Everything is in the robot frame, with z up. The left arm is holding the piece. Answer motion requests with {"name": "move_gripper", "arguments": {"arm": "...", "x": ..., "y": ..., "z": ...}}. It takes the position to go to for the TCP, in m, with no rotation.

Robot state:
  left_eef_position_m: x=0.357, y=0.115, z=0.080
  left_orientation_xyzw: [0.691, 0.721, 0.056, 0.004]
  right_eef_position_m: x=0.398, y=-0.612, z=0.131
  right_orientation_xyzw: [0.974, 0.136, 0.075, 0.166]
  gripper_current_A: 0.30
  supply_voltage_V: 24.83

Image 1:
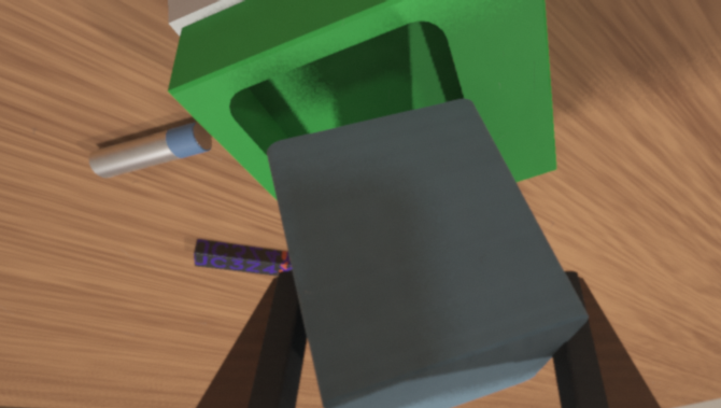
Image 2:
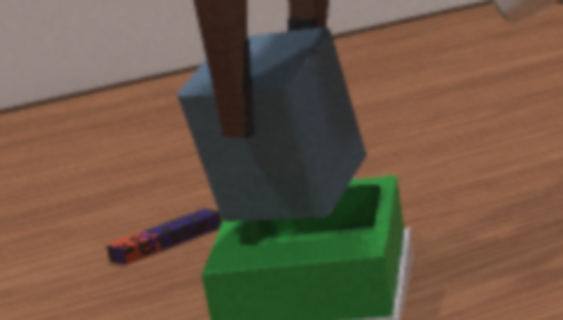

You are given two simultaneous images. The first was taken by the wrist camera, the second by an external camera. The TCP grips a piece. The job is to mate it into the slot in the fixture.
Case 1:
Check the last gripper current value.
0.30 A
